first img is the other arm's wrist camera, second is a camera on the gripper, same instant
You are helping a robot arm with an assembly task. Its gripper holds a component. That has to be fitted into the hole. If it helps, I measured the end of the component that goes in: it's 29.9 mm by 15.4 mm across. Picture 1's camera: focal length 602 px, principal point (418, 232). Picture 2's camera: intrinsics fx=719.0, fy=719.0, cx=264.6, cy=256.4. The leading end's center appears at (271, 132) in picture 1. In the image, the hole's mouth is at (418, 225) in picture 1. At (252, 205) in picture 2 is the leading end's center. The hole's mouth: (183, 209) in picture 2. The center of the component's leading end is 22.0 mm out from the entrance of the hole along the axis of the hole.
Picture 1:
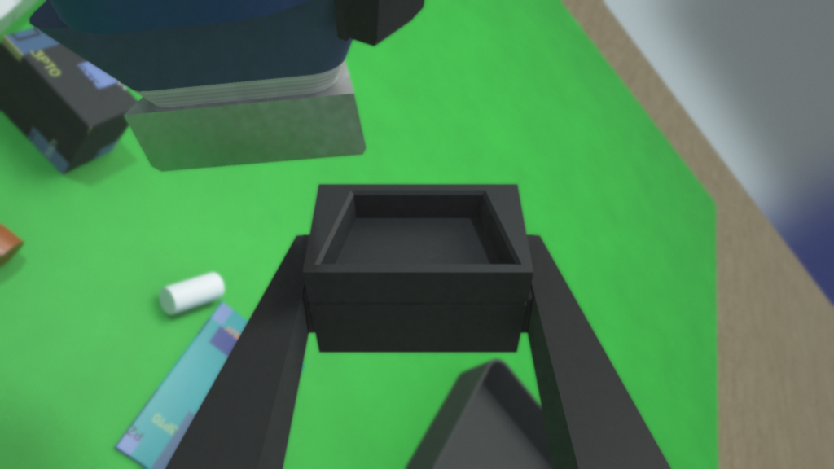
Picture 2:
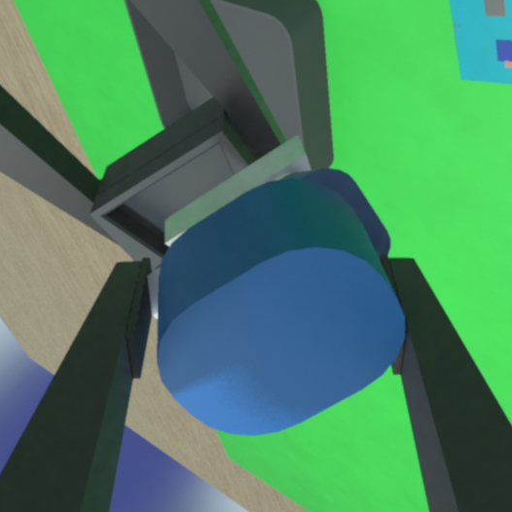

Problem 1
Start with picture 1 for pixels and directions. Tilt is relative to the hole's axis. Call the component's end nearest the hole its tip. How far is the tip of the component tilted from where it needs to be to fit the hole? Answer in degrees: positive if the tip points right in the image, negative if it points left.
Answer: +7°
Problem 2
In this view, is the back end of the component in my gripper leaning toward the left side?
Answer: Yes
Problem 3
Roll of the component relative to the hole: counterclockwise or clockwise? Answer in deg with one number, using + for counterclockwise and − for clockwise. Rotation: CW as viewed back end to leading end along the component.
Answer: -1
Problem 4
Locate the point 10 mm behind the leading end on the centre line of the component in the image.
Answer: (249, 70)
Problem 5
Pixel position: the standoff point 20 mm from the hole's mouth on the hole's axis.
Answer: (418, 130)
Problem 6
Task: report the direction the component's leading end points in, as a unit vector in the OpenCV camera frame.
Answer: [0.12, 0.71, 0.70]
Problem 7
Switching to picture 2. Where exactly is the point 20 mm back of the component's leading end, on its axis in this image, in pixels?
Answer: (263, 260)
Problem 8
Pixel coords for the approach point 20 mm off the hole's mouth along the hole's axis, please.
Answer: (175, 260)
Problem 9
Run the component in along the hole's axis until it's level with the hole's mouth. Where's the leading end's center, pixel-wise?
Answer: (252, 152)
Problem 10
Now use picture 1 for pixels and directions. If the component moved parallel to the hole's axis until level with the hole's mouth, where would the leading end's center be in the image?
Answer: (293, 238)
